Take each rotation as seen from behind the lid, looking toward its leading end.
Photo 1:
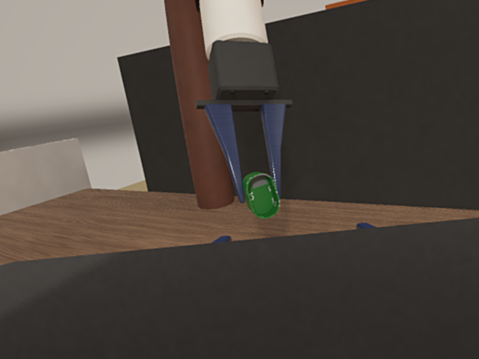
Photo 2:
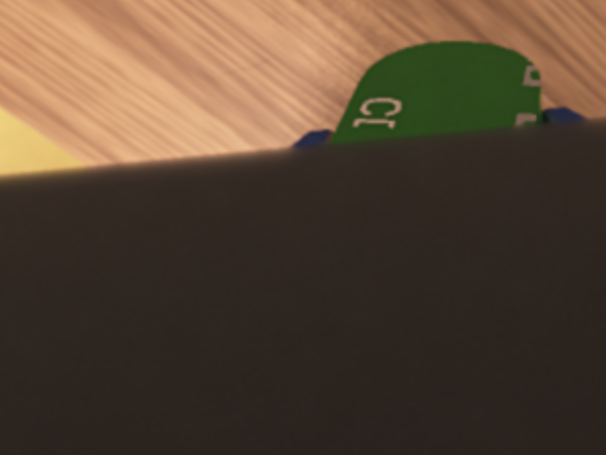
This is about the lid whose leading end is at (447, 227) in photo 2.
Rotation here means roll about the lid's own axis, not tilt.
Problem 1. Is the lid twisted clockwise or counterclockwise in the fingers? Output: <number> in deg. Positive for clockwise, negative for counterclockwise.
+13.5
